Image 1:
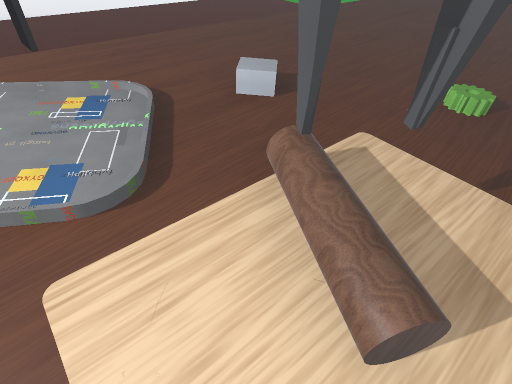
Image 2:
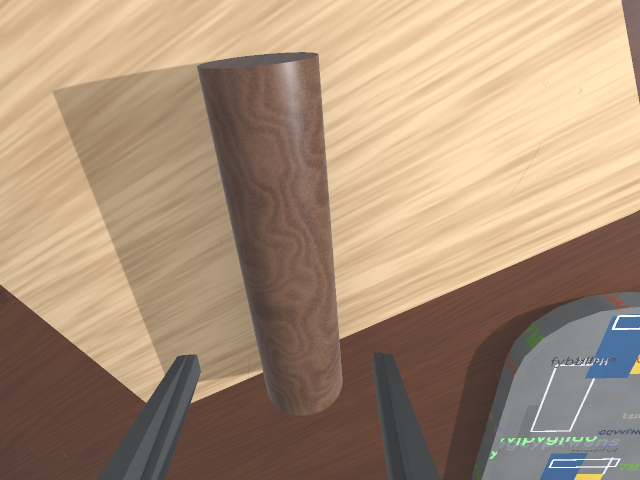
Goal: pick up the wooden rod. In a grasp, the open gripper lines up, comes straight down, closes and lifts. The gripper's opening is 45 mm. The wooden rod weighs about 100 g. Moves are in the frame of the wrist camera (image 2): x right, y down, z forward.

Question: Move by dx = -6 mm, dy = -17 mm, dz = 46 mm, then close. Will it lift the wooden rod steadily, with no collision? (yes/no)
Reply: no

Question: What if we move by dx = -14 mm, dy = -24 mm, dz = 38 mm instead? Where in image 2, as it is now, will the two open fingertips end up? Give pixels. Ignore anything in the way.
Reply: (193, 262) and (319, 261)

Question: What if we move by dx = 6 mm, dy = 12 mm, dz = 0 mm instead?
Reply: (221, 407) and (394, 405)

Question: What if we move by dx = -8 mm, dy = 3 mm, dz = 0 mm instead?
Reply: (170, 375) and (342, 373)

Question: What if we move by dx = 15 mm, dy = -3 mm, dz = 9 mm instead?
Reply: (261, 341) and (420, 339)
